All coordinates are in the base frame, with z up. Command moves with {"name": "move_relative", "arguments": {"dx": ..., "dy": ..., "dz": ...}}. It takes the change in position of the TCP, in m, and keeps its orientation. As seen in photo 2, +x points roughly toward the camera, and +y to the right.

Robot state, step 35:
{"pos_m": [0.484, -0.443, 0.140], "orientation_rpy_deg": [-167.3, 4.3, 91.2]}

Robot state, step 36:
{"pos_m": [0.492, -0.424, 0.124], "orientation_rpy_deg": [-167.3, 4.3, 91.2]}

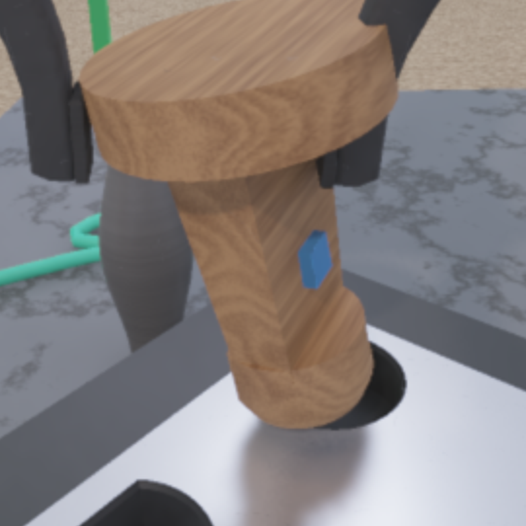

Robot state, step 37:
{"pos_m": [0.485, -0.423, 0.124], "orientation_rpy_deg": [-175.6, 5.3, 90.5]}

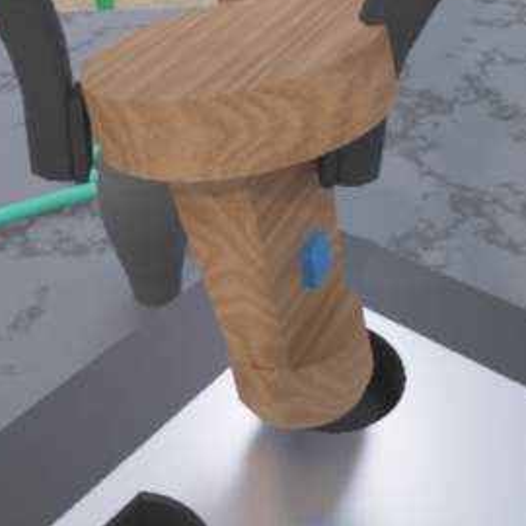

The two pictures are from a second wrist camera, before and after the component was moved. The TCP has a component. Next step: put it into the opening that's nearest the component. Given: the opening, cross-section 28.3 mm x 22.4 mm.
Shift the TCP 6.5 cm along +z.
{"name": "move_relative", "arguments": {"dx": 0.000, "dy": 0.000, "dz": 0.065}}
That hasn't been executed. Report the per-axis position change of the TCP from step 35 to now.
[0.001, 0.020, -0.016]
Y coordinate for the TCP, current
-0.423
